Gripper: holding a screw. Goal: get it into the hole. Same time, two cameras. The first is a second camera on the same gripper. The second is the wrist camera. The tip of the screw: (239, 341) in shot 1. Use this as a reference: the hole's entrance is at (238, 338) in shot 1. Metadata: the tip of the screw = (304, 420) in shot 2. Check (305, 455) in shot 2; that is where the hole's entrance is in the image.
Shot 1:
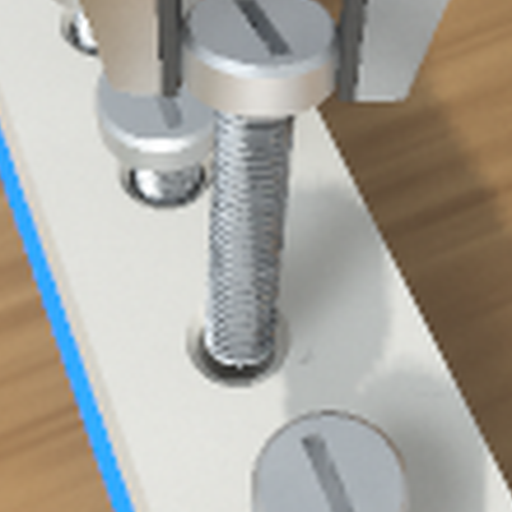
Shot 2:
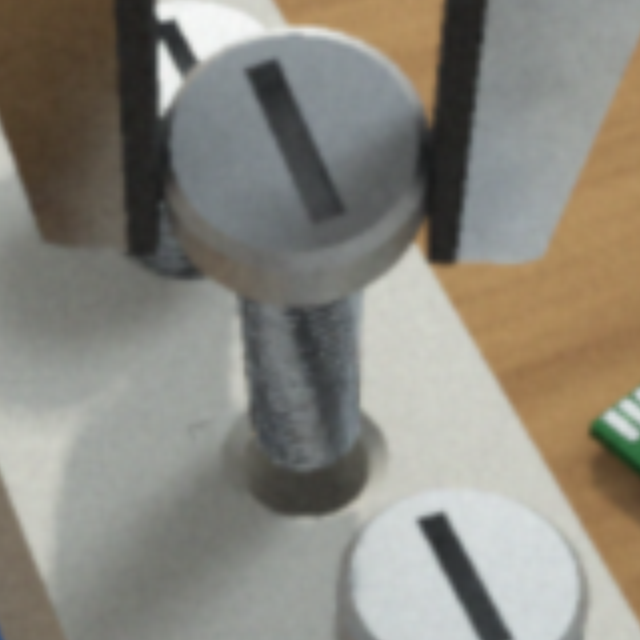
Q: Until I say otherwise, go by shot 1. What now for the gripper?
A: Swing the screw's back end 2.2 degrees left and 18.6 degrees toward the camera, pivoting on its bottom. Move the screw 1.3 mm away from the camera. Then slide it straight in.
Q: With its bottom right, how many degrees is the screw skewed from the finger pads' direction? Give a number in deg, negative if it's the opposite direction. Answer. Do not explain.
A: -1.8
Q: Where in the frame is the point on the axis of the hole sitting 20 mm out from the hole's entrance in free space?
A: (239, 254)
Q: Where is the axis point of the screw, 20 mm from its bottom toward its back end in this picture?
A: (248, 206)
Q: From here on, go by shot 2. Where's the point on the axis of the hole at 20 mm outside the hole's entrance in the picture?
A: (313, 261)
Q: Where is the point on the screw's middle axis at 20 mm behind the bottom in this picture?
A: (300, 306)
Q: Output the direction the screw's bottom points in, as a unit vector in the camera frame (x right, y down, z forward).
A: [0.00, 0.43, 0.90]
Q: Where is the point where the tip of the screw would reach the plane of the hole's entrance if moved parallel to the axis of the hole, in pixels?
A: (304, 440)
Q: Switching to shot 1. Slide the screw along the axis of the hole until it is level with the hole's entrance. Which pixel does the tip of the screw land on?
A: (239, 349)
